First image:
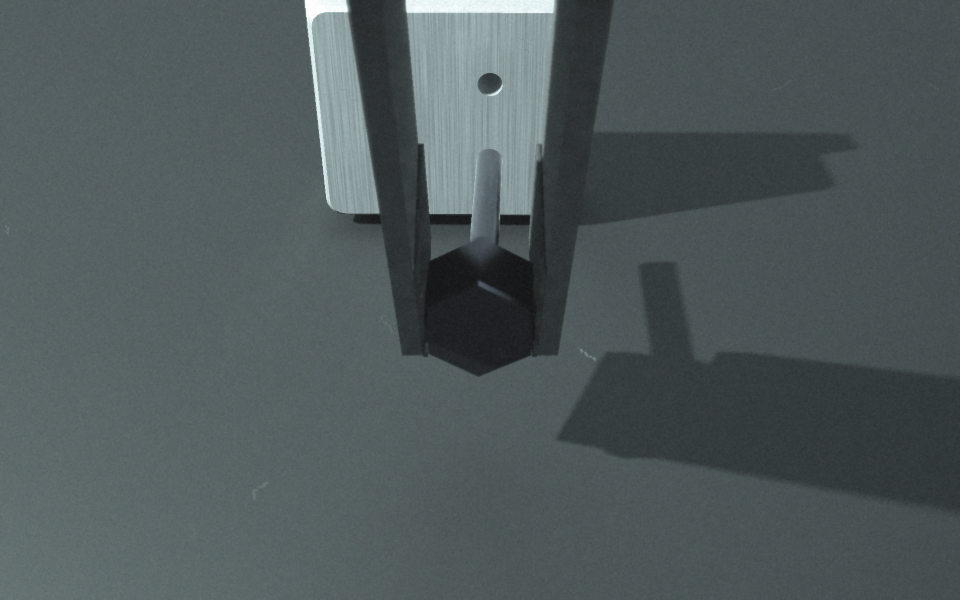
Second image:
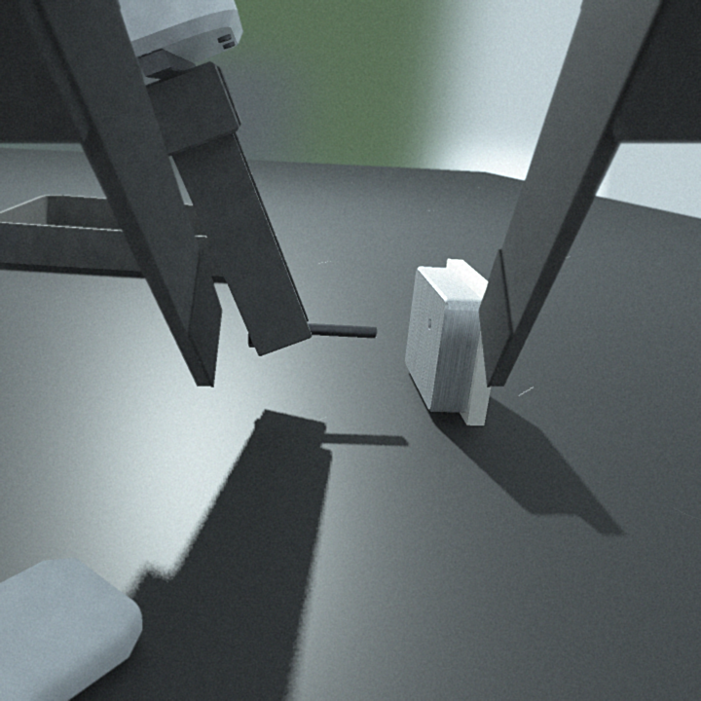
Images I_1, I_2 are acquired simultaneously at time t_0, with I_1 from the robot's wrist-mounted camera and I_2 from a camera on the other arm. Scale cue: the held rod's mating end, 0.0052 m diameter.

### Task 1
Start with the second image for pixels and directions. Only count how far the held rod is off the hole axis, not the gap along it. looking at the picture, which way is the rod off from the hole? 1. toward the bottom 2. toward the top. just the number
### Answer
1

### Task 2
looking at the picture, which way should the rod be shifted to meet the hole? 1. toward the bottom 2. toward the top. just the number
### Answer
2

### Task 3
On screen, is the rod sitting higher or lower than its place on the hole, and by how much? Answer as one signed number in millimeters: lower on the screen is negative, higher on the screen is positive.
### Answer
-4.8 mm

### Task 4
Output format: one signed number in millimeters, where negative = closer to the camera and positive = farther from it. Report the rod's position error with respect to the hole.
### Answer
1.6
